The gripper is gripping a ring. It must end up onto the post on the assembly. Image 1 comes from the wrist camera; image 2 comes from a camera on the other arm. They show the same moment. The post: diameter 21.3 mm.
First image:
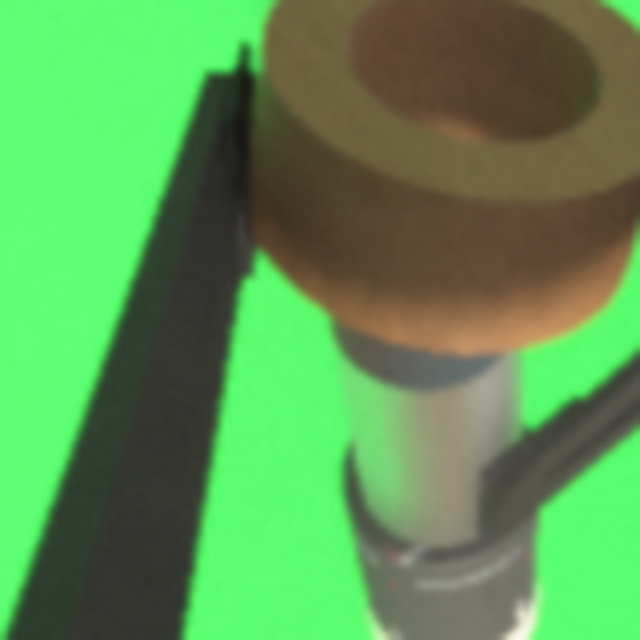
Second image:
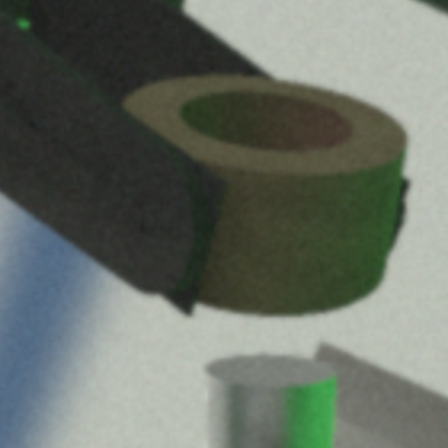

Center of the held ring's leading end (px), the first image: (443, 212)
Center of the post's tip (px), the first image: (426, 303)
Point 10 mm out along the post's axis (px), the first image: (421, 254)
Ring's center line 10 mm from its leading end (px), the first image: (460, 133)
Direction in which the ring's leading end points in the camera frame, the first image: [-0.22, 0.73, 0.64]
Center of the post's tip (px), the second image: (270, 369)
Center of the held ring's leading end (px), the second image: (260, 254)
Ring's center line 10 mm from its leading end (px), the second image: (264, 184)
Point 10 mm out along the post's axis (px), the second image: (271, 305)
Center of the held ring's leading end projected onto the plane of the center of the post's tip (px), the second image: (260, 371)
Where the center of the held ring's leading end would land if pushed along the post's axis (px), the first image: (449, 304)
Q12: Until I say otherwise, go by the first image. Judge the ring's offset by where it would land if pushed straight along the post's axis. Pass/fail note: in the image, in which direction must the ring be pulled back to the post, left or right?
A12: Left
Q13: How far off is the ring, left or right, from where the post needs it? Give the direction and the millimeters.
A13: 2.5 mm right
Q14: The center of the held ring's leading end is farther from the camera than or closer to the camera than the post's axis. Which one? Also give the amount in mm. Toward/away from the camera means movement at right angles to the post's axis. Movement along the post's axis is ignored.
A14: 0.3 mm closer
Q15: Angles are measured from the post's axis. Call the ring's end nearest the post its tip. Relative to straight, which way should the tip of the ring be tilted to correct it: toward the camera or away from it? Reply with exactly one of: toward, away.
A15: away
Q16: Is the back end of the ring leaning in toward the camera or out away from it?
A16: away
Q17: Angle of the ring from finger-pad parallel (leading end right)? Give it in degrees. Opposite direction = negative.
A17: -12
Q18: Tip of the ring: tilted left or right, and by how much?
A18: Left by 12°
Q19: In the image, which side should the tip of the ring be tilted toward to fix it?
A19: Right
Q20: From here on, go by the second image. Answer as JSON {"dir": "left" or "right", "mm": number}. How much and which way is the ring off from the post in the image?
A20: {"dir": "left", "mm": 1.8}
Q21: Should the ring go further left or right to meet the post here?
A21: right
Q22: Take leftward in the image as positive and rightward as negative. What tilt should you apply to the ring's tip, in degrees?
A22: -3°
